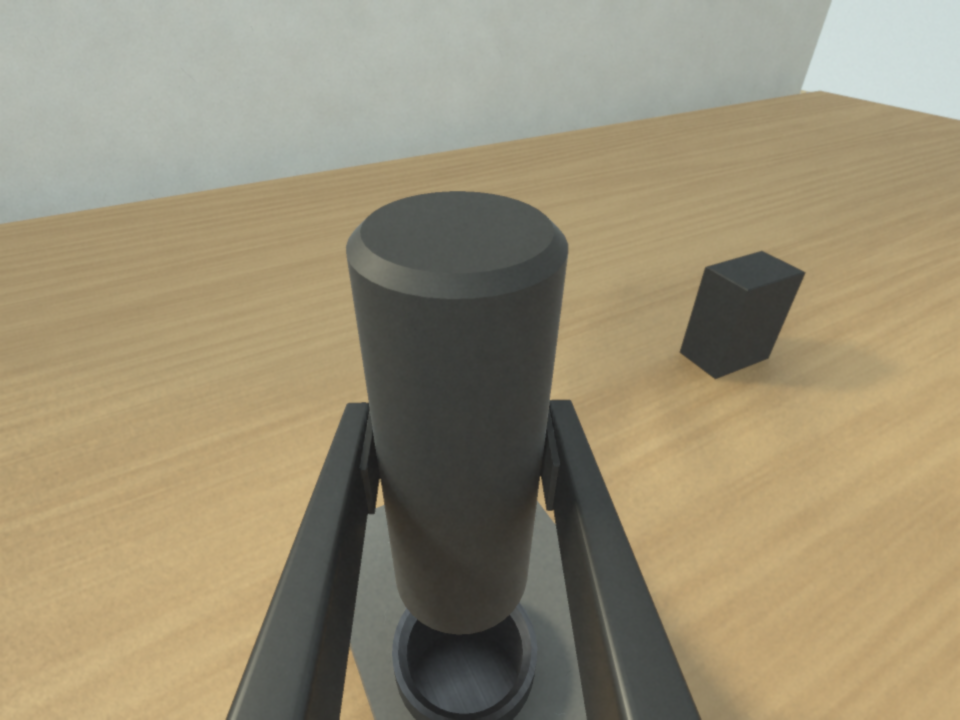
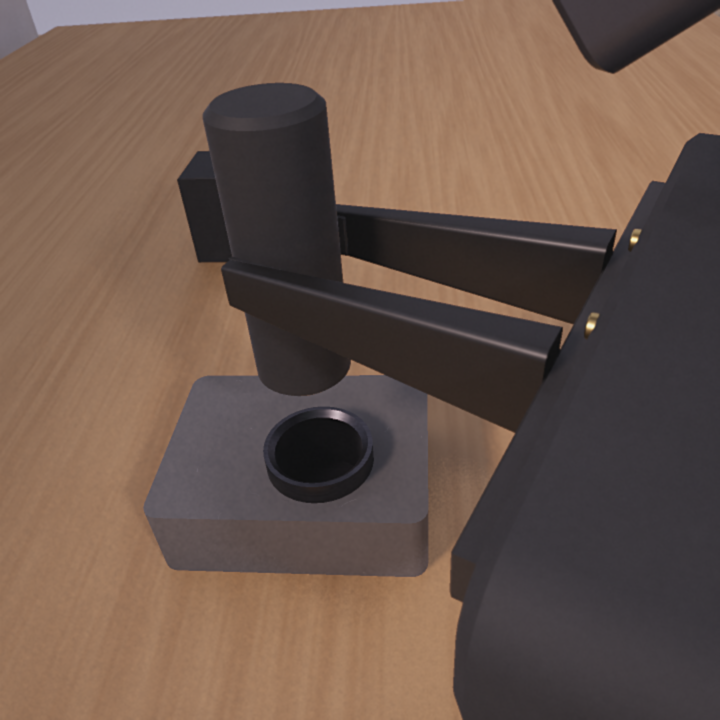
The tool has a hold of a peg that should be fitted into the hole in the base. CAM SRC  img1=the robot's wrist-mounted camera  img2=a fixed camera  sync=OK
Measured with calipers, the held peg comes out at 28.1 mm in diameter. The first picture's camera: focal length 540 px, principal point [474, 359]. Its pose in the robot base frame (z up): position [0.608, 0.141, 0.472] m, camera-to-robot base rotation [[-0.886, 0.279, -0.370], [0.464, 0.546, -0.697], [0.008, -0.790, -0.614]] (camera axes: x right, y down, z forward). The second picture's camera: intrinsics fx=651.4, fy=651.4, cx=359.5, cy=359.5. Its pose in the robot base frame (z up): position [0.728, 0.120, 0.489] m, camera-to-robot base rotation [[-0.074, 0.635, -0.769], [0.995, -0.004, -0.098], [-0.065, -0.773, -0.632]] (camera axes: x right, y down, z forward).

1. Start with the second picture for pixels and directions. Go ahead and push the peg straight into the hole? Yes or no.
Yes. It's lined up and straight, so slide it straight in.
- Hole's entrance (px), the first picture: [464, 644]
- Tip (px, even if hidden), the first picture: [461, 572]
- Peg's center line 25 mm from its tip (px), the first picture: [460, 499]
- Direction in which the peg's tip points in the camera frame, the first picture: [-0.01, 0.79, 0.61]
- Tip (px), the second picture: [305, 369]
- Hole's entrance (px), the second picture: [317, 444]
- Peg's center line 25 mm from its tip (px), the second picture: [294, 300]
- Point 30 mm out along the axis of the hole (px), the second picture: [307, 376]
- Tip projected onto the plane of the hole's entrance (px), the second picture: [316, 445]
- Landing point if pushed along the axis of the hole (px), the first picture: [462, 644]
